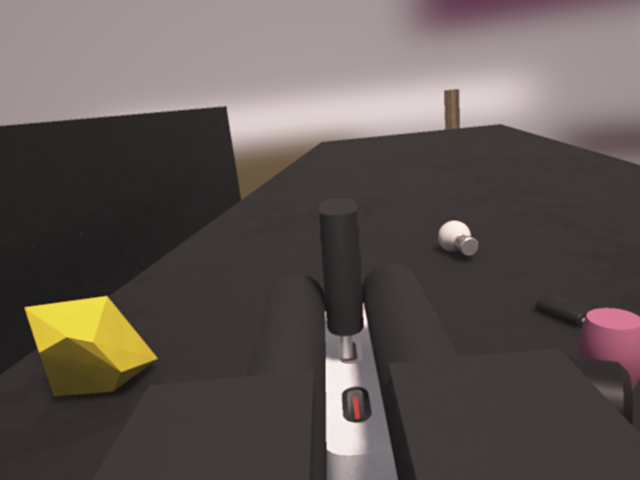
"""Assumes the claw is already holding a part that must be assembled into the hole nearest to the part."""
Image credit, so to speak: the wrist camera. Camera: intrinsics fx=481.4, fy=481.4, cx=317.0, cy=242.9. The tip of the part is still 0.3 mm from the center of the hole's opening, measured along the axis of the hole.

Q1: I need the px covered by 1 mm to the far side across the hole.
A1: 2.2

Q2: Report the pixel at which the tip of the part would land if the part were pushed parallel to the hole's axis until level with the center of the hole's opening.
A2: (346, 350)

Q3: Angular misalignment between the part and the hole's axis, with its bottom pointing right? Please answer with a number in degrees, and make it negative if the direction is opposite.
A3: -2

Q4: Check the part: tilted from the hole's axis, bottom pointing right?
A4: no

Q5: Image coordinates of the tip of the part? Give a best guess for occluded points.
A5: (346, 349)

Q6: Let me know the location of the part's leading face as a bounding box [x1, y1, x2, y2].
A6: [340, 339, 353, 359]

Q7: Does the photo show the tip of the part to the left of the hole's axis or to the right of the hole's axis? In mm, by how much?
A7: 1 mm left

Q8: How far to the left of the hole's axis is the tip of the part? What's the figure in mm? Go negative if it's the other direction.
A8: 1

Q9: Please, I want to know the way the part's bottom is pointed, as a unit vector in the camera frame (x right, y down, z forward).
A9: [0.07, 0.94, 0.33]

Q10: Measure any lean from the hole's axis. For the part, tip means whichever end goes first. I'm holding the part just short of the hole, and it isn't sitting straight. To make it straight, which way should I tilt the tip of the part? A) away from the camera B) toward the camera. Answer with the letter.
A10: B

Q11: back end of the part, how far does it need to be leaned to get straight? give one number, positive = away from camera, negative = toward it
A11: +3°

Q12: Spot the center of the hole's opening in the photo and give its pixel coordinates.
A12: (350, 351)

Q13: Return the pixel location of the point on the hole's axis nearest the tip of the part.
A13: (349, 349)
